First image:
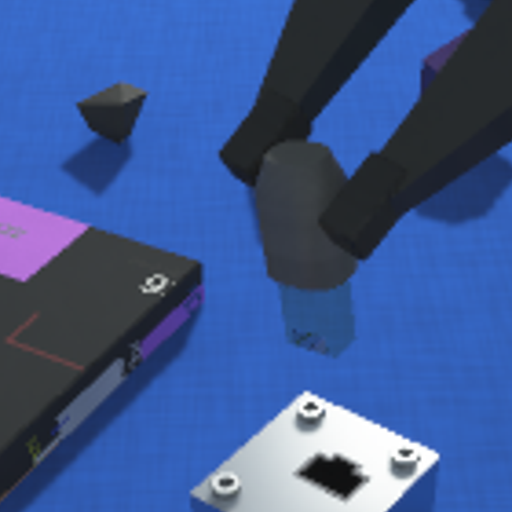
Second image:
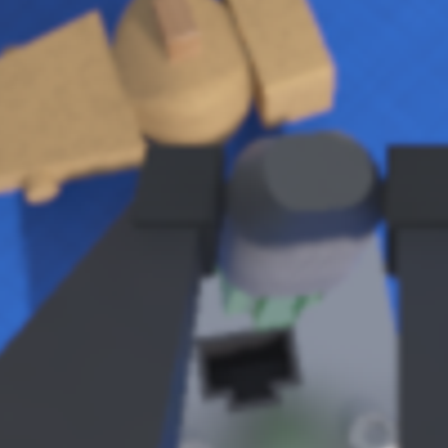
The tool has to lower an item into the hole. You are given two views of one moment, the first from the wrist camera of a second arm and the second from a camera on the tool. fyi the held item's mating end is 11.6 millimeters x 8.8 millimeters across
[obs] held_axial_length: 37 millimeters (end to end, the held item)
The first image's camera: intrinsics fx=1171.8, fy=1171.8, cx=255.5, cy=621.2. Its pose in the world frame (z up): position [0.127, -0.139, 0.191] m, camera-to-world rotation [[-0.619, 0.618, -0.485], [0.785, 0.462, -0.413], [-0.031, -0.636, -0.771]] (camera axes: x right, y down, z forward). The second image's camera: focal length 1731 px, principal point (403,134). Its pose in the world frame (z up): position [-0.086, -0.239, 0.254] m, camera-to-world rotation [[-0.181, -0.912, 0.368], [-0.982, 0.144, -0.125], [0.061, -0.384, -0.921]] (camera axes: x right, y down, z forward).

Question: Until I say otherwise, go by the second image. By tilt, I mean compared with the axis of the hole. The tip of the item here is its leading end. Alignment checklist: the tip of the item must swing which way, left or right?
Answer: right
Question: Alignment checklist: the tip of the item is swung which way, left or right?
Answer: left
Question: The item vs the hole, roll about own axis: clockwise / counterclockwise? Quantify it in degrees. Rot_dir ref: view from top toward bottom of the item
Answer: 0°
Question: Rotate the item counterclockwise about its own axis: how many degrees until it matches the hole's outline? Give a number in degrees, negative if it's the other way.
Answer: 0
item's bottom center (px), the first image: (321,343)
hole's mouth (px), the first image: (331,476)
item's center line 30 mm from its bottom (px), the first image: (302,192)
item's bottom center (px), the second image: (267,285)
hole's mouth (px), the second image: (248,361)
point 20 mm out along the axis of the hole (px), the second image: (244,320)
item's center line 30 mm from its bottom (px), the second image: (307,195)
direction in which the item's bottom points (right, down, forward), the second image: [-0.21, 0.40, 0.89]
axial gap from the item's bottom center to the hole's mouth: 33 mm
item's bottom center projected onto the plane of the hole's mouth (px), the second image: (269,357)
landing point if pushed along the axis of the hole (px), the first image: (319,470)
